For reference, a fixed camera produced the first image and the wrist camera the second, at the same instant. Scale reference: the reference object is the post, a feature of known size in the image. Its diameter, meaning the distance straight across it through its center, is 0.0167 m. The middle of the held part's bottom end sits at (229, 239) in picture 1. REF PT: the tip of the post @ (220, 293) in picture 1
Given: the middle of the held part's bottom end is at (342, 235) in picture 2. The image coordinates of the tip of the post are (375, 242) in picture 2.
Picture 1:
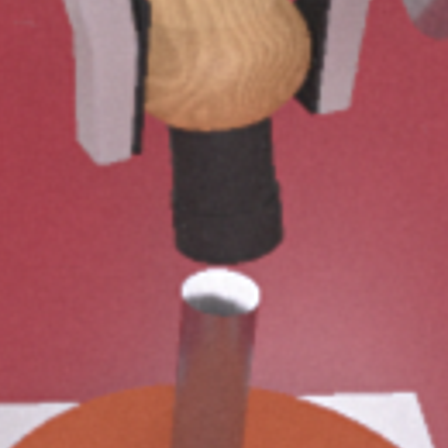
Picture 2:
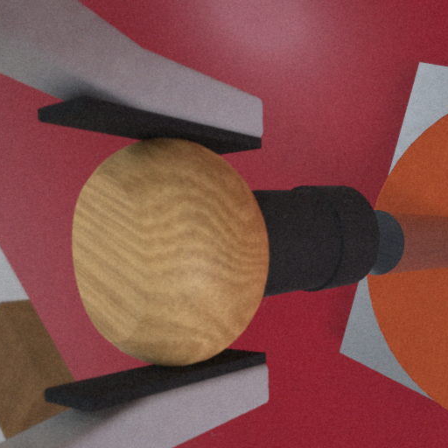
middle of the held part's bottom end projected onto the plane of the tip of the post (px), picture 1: (224, 287)
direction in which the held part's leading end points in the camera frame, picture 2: [0.67, -0.09, 0.74]
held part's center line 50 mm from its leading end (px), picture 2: (139, 255)
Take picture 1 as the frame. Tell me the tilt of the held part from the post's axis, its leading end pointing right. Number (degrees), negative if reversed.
+9
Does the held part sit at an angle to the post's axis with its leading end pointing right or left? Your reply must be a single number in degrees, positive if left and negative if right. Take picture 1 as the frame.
-9
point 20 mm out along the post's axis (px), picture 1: (227, 218)
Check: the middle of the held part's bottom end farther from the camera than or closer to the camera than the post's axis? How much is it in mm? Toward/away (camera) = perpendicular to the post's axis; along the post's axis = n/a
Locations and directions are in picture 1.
farther, 2 mm
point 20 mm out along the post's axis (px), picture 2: (331, 242)
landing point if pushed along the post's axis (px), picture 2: (369, 235)
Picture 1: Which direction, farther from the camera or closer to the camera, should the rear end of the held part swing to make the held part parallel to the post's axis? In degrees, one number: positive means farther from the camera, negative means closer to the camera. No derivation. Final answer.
-7
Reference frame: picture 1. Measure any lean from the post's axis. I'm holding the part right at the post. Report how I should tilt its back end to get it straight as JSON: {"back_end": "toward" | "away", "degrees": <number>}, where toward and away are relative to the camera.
{"back_end": "toward", "degrees": 7}
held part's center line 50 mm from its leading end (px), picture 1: (211, 28)
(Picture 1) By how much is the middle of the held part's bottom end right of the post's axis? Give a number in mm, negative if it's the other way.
+1
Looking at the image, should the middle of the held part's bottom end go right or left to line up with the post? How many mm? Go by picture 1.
left, 1 mm
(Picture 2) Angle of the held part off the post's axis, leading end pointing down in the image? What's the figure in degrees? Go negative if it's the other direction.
-5
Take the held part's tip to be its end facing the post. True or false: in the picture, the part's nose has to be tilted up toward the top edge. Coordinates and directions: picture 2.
False
